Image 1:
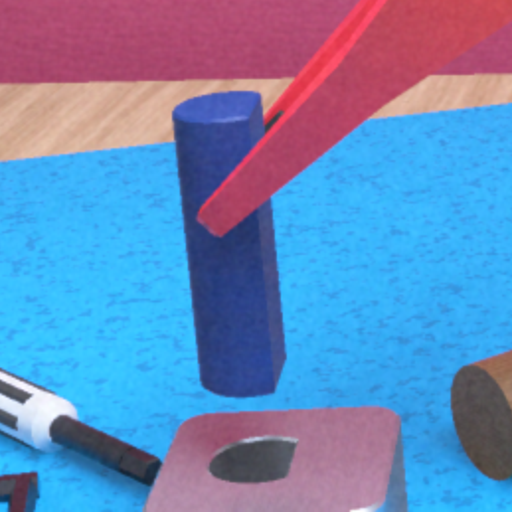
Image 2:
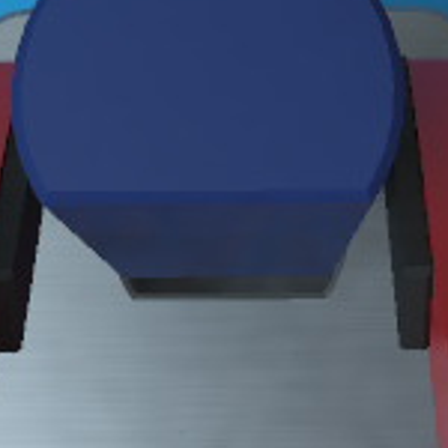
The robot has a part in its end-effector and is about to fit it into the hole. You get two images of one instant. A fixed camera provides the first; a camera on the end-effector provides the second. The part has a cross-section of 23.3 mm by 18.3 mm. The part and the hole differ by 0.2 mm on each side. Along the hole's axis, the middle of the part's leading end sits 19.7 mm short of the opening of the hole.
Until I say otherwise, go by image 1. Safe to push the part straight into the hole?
Yes. It's lined up and straight, so push it straight in.

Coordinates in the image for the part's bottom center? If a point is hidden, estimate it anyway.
(252,378)

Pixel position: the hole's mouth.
(260,459)

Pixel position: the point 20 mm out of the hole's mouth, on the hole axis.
(252,377)

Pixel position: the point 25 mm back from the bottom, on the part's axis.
(241,273)

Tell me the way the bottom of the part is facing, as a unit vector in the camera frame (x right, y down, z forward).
[0.07, 0.97, 0.24]

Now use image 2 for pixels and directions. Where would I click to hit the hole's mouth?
(229,224)

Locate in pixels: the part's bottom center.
(226,203)

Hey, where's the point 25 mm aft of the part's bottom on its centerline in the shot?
(220,169)

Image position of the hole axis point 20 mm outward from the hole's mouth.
(225,204)

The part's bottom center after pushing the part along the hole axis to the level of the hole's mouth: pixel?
(230,223)

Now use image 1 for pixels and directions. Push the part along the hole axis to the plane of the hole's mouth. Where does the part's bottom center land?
(260,459)
